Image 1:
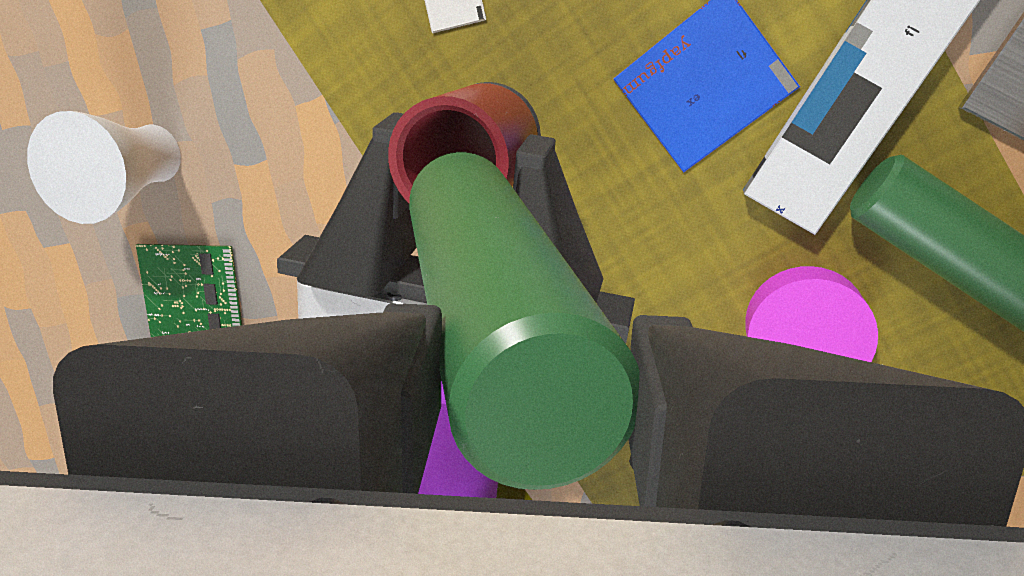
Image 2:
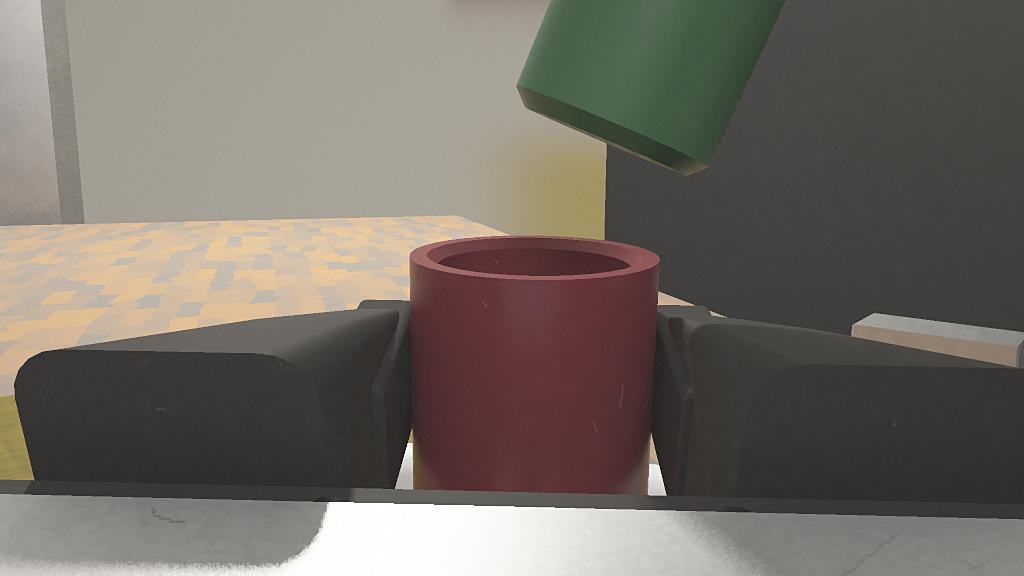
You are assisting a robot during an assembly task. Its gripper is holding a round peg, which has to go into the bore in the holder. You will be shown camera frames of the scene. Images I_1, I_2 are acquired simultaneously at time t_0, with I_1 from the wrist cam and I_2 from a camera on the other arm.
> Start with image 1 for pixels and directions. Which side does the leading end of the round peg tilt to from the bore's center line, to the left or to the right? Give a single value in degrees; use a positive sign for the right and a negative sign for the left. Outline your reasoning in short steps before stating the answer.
Leading end at [459, 201]
50 mm back along its center line: [485, 261]
If it were straight, that would be at [392, 254]
The difference has a component of 88.2 px to the right
At about 4.76 px/mm, that's 88.2 / 4.76 = 18.5 mm
Its back end leans asin(18.5 / 50) = 22° that way, so its leading end points to the left
Answer: -22

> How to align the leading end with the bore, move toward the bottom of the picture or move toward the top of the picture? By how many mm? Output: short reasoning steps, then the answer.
Leading end at [459, 201], bore at [447, 160]
Gap along the axis ≈ 15.9 mm
Pushed straight in, it lands at [475, 189]
Its miss has a component of 27.8 px toward the bottom of the picture
Scale that way ≈ 3.58 px/mm
Offset = 27.8 / 3.58 = 7.8 mm
Answer: Up, 7.8 mm

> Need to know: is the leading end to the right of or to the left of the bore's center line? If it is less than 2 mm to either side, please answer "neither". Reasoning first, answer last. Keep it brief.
Leading end at [459, 201], bore at [447, 160]
Gap along the axis ≈ 15.9 mm
Pushed straight in, it lands at [475, 189]
Its miss has a component of 27.5 px to the right
Scale that way ≈ 3.49 px/mm
Offset = 27.5 / 3.49 = 7.9 mm
Answer: Right

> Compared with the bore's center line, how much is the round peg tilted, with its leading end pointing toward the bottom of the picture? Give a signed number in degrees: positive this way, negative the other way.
-2
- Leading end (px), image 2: [605, 141]
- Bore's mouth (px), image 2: [534, 254]
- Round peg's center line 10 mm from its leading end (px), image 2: [637, 66]
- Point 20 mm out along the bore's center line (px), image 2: [536, 107]
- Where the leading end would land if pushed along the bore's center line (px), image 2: [601, 264]

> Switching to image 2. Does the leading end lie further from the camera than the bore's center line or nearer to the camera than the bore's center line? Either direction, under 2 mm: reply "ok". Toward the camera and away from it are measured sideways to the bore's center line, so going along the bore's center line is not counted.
Nearer

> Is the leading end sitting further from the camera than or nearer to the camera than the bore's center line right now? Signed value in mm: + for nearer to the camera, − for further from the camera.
6.3

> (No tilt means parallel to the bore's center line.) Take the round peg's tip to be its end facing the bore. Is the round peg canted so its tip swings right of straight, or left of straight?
Left

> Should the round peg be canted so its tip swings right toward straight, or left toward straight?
Right
